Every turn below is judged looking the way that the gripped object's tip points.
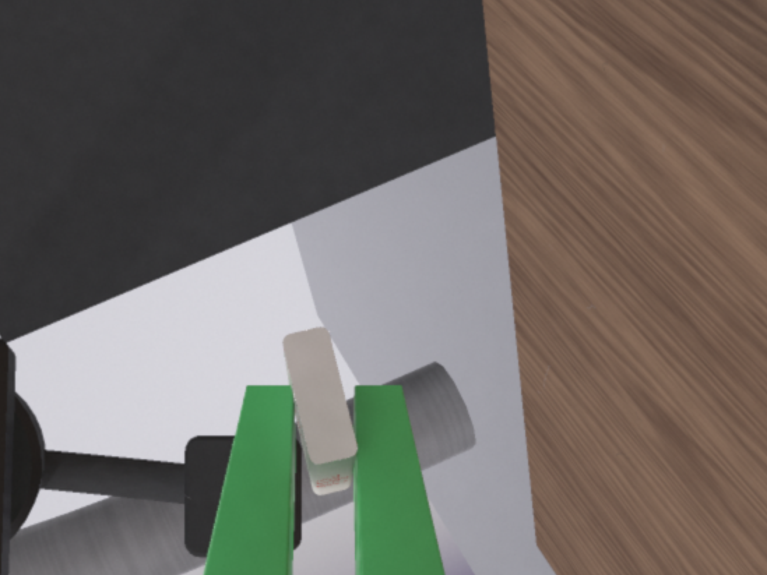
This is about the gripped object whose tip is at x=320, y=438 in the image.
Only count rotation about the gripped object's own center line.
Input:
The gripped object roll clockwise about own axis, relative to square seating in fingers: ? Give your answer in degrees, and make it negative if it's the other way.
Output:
-13
